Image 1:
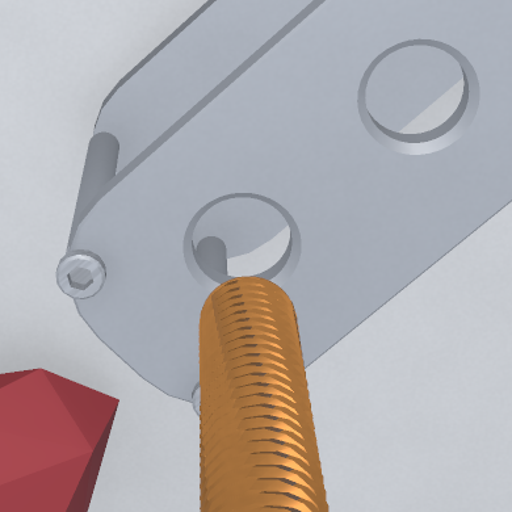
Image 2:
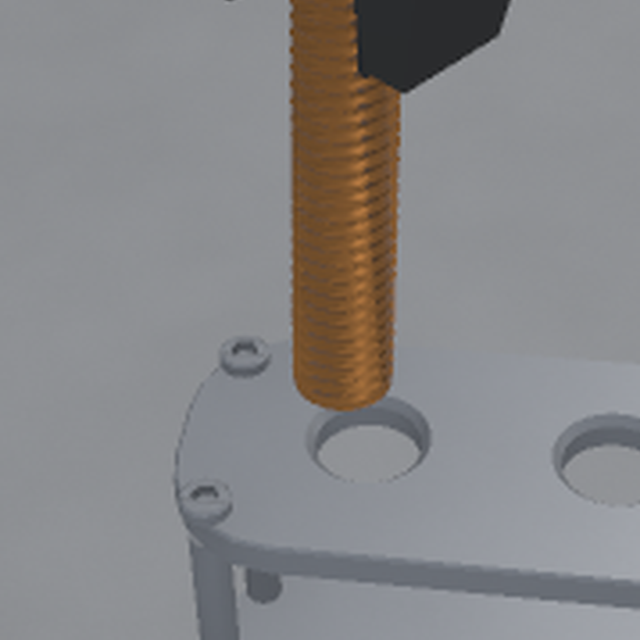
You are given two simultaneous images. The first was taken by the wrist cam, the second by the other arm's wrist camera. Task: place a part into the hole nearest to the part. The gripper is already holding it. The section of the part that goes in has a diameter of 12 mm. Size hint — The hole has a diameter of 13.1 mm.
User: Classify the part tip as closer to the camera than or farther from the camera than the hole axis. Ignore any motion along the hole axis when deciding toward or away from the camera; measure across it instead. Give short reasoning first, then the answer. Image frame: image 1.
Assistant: Image 1: tip at (247, 318), hole at (242, 247)
Image 2: tip at (342, 380), hole at (368, 437)
Let g be the gap along the axis, d the offset away from image 1's camera, and s the offset to the right in image 1
s ≈ 0.0 mm
In image 1 it looks 8.6 mm out along the axis: 0.44 g + 0.9 d = 8.6
In image 2 it looks 6.8 mm out along the axis: 0.71 g - 0.47 d - 0.52 s = 6.8
Solving: g = 12.0 mm, d = 3.7 mm
Answer: Farther
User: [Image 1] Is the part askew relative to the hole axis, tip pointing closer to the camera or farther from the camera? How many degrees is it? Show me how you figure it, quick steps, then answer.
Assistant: Tip at (247, 318)
30 mm back along its center line: (259, 456)
If it were straight, that would be at (260, 471)
The difference has a component of 14.7 px closer to the camera
At about 8.67 px/mm, that's 14.7 / 8.67 = 1.7 mm
Its back end leans asin(1.7 / 30) = 3° that way, so its tip points farther from the camera
Answer: Farther, 3°
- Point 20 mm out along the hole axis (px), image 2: (363, 314)
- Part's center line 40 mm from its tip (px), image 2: (345, 94)
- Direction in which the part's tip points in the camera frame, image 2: [0.02, 0.82, 0.58]
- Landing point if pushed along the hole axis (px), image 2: (346, 452)
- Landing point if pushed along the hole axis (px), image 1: (244, 272)
